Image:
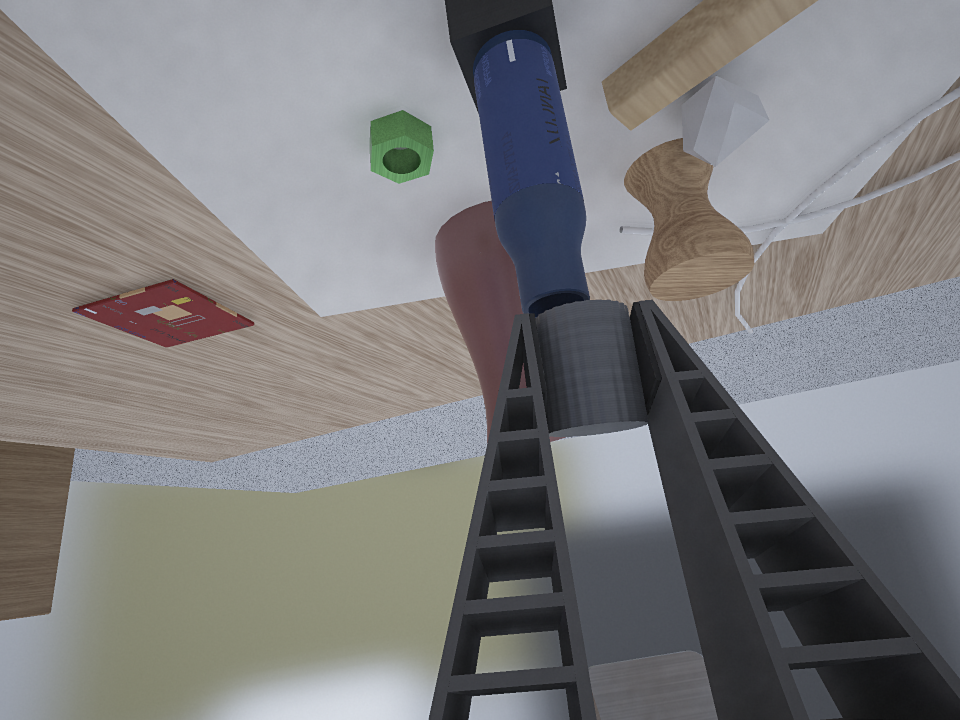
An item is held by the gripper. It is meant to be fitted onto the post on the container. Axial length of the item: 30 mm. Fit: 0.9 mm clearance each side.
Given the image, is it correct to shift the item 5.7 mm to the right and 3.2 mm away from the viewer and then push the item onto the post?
Not yet. That move goes the wrong way. Swing the item's rear end 2 deg to the right and 5 deg toward the viewer, pivoting on its leading end. Move the item 5.7 mm to the left and 3.2 mm away from the viewer. Then push it straight on.
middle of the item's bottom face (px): (579, 317)
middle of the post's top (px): (556, 306)
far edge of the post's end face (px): (559, 319)
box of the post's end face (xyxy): [522, 290, 590, 320]
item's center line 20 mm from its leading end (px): (590, 390)
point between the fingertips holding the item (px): (580, 328)
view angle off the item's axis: 72 deg
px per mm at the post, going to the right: 3.6
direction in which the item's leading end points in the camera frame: [-0.09, -0.96, 0.26]
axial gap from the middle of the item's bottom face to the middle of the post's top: 6.0 mm
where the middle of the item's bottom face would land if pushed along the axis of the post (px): (575, 297)
